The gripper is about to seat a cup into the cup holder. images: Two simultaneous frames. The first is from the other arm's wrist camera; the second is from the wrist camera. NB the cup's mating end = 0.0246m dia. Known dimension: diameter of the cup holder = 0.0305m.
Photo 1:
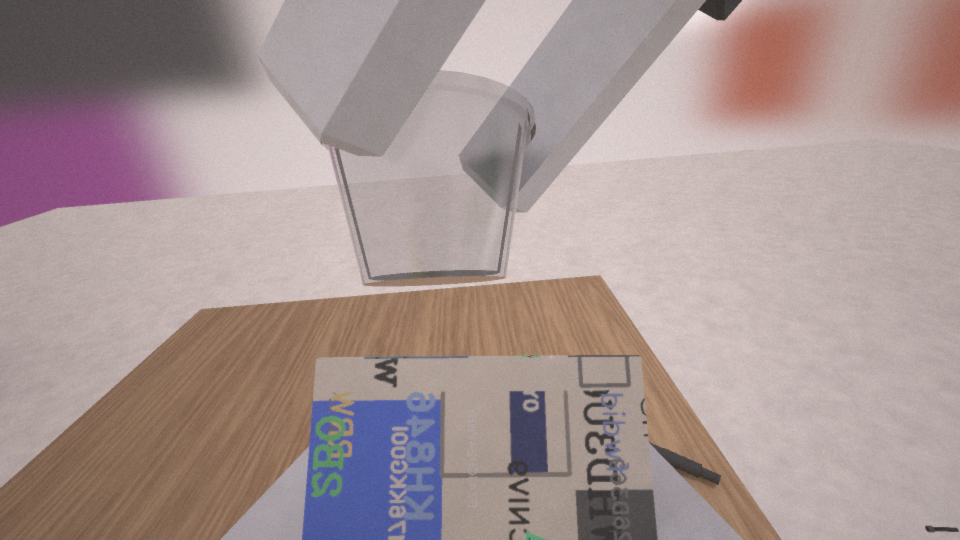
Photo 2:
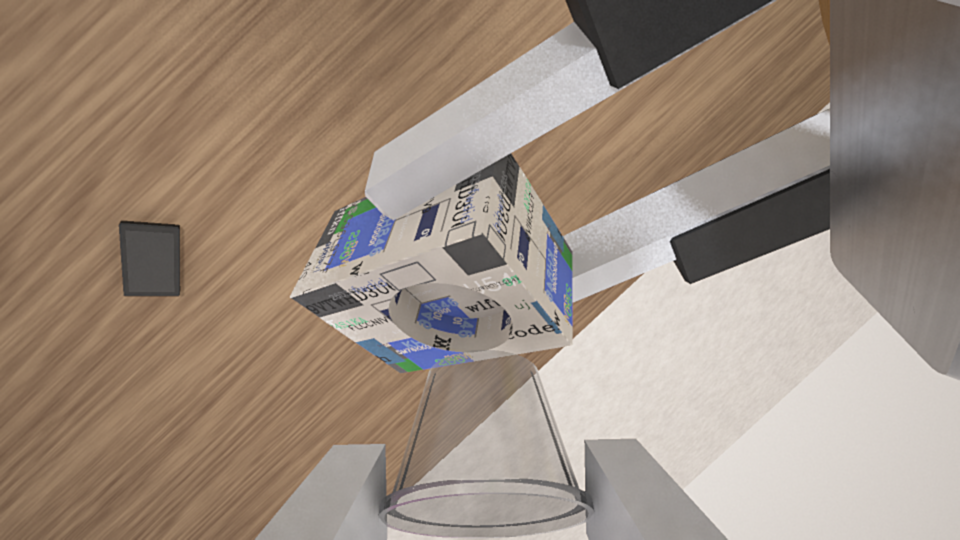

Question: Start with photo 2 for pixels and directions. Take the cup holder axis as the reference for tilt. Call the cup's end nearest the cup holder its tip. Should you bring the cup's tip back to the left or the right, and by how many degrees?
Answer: The right, 8°

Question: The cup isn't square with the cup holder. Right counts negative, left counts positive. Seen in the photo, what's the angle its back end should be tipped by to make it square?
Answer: 8°

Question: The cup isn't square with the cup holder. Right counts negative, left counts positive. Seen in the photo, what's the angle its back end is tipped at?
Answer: -8°

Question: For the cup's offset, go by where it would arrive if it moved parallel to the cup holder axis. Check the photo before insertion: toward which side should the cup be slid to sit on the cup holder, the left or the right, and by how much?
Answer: The left, 10 mm

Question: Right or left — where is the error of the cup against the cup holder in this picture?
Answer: Right

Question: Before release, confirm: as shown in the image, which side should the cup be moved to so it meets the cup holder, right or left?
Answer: Left

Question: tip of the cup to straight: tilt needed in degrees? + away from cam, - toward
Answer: -3°
